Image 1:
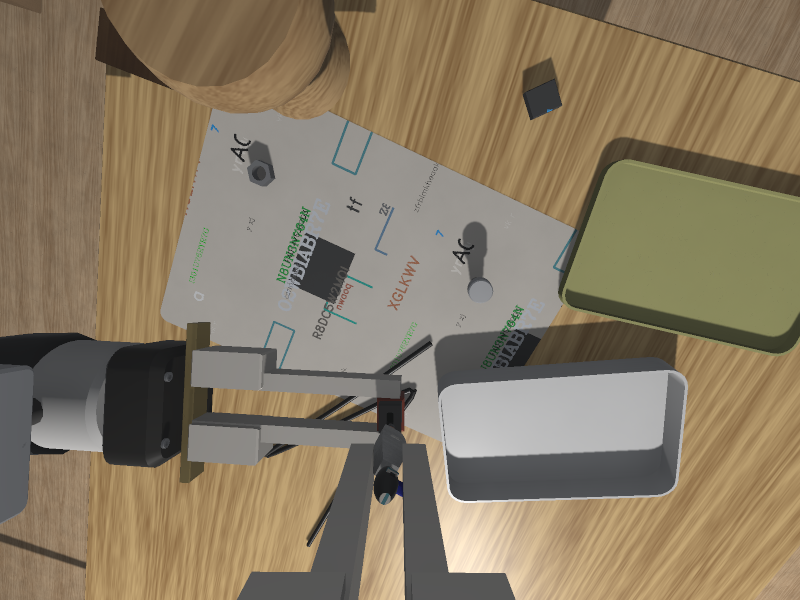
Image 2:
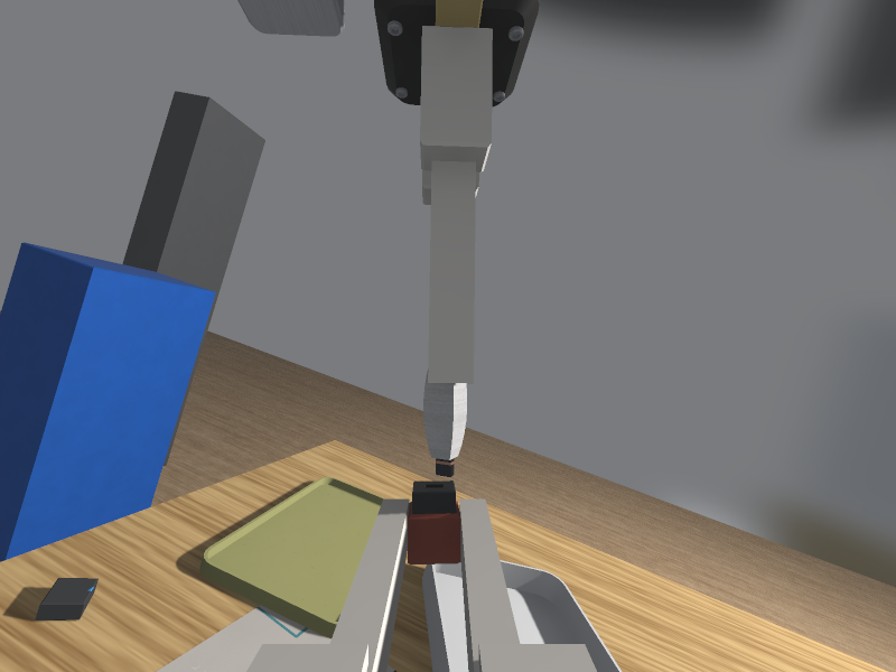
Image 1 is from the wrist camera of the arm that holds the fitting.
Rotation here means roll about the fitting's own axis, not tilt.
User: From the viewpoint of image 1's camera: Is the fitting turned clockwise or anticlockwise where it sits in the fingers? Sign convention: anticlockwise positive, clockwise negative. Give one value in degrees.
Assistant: -28

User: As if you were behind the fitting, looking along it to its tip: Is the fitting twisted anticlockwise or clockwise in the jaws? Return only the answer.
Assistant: Clockwise

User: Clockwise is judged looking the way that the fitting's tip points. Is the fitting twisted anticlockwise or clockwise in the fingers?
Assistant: Clockwise

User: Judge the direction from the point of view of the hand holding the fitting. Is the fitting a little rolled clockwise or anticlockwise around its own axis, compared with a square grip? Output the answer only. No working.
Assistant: Clockwise
